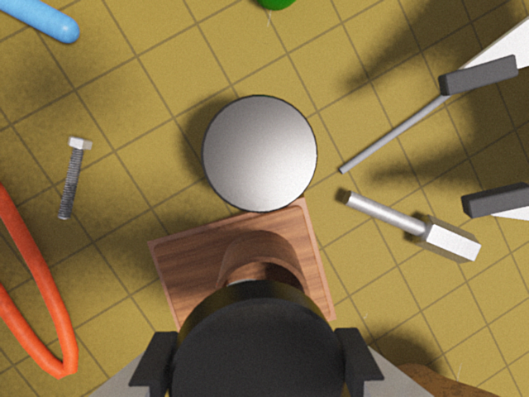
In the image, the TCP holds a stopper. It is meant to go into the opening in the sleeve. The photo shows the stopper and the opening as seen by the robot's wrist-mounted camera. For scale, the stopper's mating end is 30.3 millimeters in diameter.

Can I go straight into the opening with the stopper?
Not yet. Swing the stopper's back end 6° left, pivoting on its leading end. Shift the stopper 5 mm right. Then push it straight in.
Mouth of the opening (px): (262, 303)
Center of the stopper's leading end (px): (247, 313)
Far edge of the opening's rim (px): (262, 344)
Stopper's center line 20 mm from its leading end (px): (254, 350)
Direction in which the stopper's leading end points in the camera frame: [-0.14, -0.16, 0.98]
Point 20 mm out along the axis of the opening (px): (263, 336)
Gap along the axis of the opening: 7 mm
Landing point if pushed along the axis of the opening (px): (247, 304)
